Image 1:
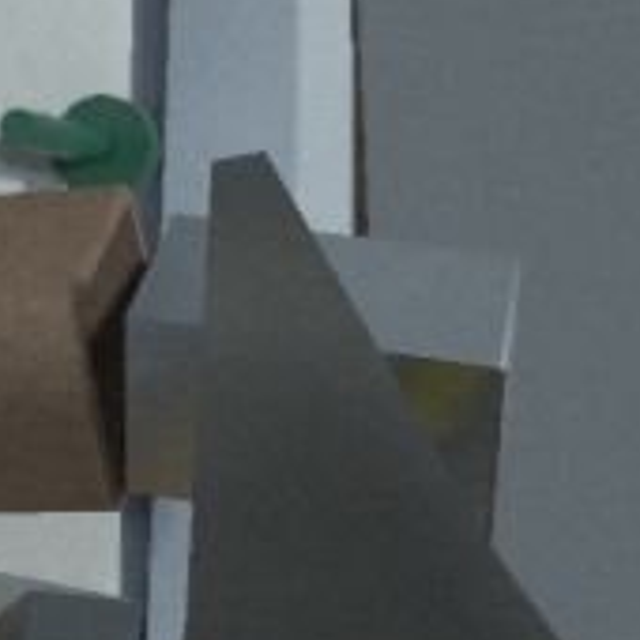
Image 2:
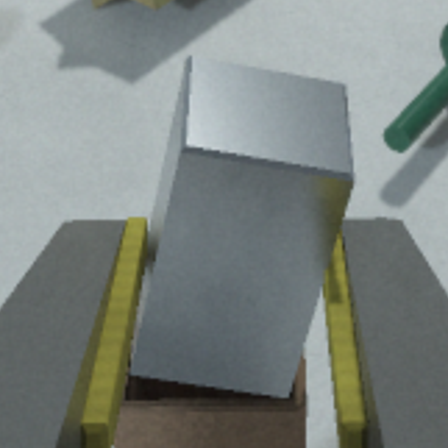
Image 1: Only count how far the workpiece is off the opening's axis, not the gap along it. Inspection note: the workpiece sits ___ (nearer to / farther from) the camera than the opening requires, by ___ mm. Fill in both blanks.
Nearer to, 0.8 mm

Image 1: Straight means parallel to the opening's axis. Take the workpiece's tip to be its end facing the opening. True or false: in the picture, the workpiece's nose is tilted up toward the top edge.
True

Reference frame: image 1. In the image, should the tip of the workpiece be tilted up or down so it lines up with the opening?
down

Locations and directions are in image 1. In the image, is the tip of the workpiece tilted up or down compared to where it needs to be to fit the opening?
up

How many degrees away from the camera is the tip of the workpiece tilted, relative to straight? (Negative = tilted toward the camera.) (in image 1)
-6.3°
